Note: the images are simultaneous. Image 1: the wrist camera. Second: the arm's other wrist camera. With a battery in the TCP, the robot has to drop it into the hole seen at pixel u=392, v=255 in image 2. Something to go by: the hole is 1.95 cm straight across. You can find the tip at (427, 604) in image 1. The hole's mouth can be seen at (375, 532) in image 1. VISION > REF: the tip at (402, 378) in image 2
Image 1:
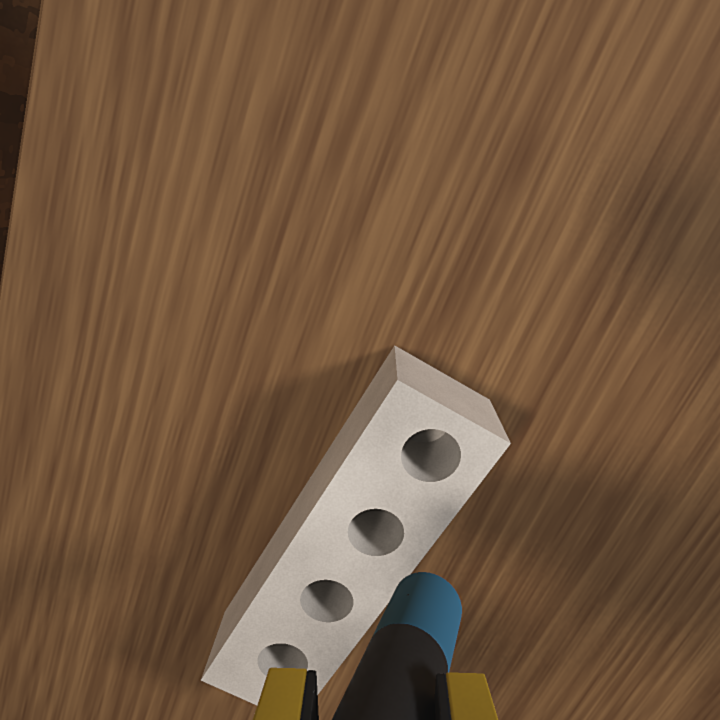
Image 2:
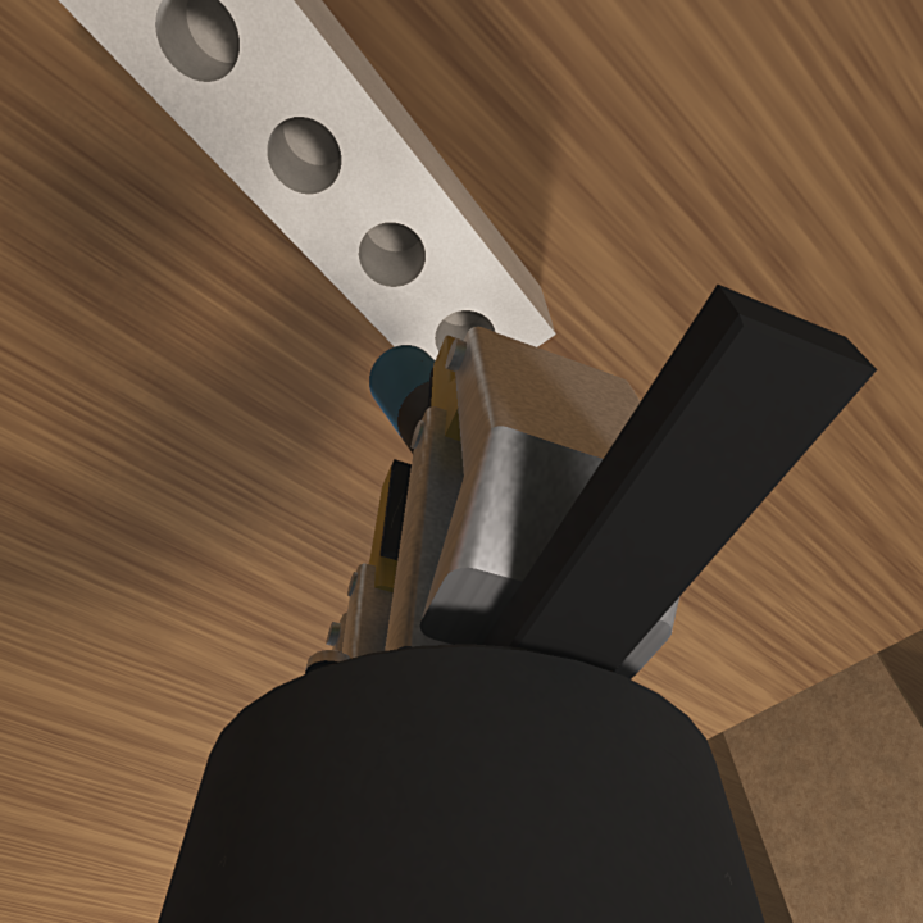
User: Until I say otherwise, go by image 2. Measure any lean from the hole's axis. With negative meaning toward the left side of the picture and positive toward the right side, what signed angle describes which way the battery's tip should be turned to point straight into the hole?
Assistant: +18°
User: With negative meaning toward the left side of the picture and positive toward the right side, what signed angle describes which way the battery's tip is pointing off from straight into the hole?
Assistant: -18°
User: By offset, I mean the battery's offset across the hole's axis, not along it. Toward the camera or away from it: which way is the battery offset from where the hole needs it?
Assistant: Away
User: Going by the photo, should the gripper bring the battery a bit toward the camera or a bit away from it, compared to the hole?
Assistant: A bit toward the camera, 16 mm.
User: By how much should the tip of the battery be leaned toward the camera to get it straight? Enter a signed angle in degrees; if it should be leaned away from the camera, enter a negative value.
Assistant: 12°
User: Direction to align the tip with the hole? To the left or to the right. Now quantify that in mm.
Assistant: 5 mm left
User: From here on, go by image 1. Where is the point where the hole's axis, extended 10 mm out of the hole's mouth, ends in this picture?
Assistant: (375, 552)
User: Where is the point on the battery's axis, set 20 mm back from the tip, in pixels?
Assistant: (411, 649)
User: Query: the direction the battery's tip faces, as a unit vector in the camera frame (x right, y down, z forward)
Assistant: [0.30, -0.08, 0.95]
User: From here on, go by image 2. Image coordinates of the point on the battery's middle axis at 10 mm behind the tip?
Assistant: (414, 392)
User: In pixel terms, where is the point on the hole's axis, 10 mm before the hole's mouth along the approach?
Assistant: (391, 269)
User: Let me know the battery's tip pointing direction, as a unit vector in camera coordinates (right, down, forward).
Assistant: [-0.36, -0.45, 0.82]
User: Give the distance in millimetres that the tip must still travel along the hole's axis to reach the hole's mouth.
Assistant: 42 mm
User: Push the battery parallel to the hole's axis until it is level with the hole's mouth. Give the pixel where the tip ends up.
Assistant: (405, 306)
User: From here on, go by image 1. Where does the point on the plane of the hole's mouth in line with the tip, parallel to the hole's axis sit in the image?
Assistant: (417, 511)
